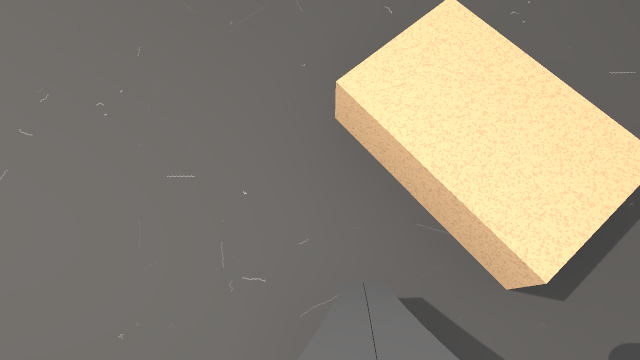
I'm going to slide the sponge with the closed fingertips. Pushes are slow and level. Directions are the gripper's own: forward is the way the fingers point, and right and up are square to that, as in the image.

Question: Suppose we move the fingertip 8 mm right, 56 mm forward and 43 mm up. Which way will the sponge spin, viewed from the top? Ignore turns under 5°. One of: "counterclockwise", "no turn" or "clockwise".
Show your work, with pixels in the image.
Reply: The push goes from (362, 290) to (374, 92).
In the image, it goes mostly up.
The center of mass is at (477, 135). Projected to the push's height, it's at (483, 127).
The push's line passes left of the center of mass.
Pushing up, left of the center of mass, turns it clockwise.
Answer: clockwise

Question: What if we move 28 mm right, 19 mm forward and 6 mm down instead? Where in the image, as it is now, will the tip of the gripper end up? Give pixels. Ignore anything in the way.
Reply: (434, 260)

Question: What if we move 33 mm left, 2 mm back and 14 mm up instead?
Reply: (248, 261)
